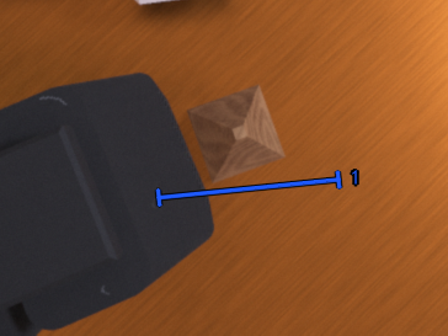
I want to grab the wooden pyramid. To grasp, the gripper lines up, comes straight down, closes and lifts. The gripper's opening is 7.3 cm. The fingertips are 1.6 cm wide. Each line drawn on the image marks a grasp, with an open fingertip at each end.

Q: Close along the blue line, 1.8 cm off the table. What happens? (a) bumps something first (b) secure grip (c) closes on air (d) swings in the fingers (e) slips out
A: c
